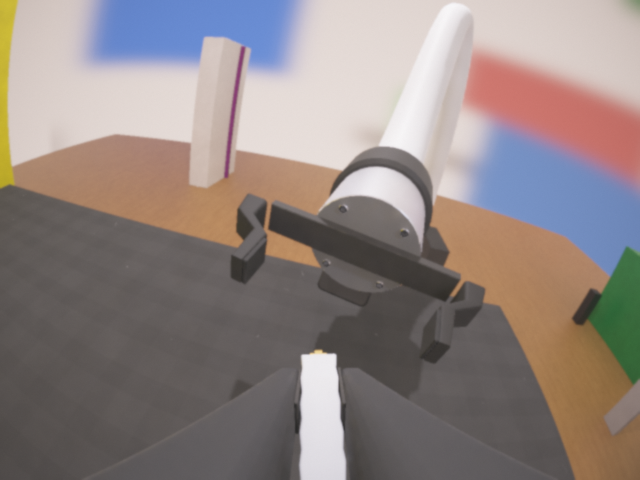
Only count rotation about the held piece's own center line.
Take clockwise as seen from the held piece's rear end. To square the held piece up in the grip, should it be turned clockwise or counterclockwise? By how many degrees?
0.2 degrees clockwise
